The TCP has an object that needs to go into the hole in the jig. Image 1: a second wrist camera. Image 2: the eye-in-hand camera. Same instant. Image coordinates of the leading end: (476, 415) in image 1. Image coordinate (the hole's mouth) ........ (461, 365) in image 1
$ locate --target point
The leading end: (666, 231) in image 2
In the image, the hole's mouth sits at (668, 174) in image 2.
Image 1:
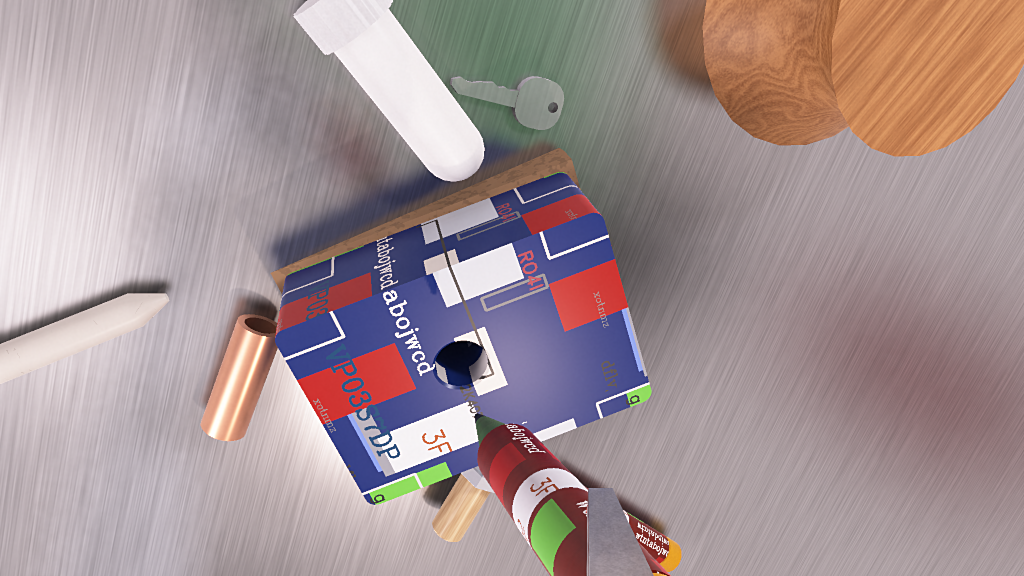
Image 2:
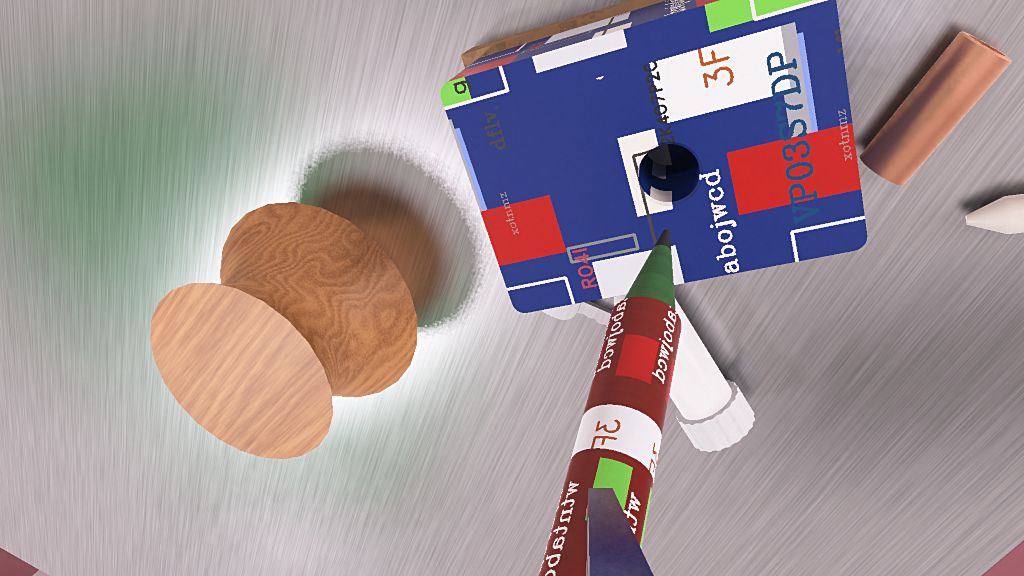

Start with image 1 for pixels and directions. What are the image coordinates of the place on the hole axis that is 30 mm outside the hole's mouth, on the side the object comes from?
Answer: (475, 417)
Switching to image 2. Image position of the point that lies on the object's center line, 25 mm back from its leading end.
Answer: (651, 297)
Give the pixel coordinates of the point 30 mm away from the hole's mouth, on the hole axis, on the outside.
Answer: (667, 209)
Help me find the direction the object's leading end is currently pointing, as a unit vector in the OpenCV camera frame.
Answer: [0.29, -0.68, 0.67]
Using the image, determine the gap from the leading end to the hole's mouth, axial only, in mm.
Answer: 35.0
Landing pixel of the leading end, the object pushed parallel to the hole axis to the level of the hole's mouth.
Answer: (667, 188)
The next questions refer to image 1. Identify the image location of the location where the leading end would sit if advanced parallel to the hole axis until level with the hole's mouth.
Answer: (461, 354)
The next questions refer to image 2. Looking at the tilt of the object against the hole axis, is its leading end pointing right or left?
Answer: Right
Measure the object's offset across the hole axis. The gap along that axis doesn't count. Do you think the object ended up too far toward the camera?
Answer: No
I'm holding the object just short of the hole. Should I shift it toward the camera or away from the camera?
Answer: I should shift it toward the camera.
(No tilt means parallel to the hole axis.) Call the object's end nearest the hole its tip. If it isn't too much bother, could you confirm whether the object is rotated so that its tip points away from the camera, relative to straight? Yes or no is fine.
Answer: No
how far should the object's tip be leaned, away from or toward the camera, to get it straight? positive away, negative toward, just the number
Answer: +18°
